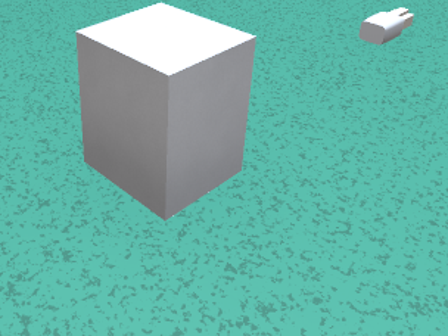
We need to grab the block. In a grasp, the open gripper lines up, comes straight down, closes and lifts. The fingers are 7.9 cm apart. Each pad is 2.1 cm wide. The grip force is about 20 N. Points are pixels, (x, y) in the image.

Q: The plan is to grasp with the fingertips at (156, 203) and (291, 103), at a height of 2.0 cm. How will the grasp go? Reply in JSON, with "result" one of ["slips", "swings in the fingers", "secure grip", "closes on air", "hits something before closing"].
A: {"result": "secure grip"}
